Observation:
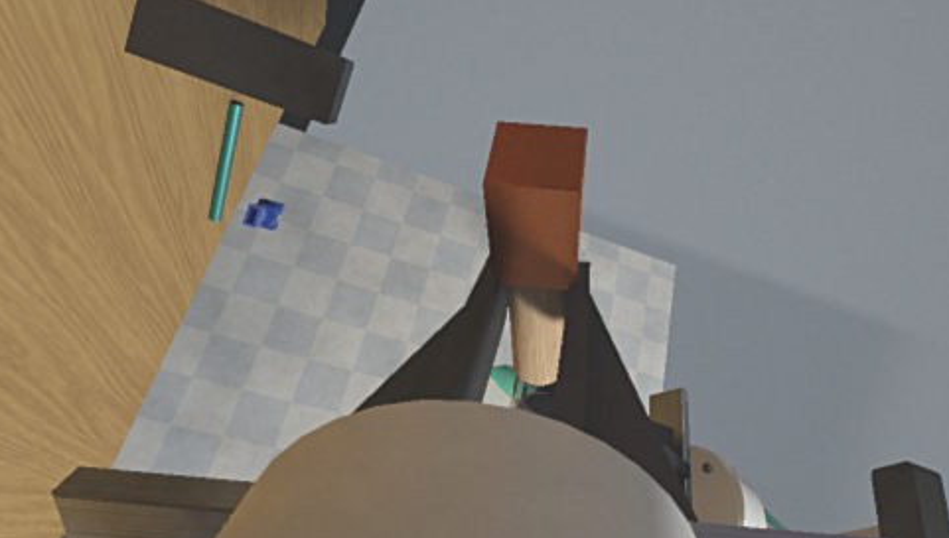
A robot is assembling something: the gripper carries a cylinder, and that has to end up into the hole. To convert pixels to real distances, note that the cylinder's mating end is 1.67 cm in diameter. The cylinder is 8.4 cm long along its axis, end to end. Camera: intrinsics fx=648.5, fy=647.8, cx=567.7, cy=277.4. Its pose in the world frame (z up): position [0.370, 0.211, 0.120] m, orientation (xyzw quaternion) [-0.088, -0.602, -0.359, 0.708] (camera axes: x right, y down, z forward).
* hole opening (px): (549, 391)
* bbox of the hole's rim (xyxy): [522, 368, 575, 415]
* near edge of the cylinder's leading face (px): (534, 383)
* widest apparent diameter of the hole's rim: 53 px
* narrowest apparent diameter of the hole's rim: 47 px
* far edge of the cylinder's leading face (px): (544, 344)
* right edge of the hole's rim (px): (574, 397)
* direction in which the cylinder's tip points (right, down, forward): [-0.03, 0.62, 0.78]
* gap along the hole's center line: 10.3 mm
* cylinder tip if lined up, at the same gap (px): (553, 375)
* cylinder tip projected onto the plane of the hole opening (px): (535, 379)
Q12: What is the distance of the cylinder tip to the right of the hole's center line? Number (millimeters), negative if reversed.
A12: -5.0
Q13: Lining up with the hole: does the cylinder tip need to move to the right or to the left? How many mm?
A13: right, 5.0 mm
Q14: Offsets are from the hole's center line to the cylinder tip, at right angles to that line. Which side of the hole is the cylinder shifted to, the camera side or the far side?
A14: The far side, 2.8 mm.
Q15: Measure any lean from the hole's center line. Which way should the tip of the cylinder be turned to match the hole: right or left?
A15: Left
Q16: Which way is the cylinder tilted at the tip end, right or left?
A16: Right
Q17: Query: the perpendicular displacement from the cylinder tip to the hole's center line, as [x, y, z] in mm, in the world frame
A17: [3.6, -0.3, 4.5]
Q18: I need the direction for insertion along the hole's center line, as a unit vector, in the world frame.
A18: [-0.24, 0.94, 0.25]
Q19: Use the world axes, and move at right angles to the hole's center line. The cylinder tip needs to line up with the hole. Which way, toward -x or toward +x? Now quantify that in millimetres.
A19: +x, 3.6 mm
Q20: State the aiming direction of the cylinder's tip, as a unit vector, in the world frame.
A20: [-0.24, 0.90, 0.37]
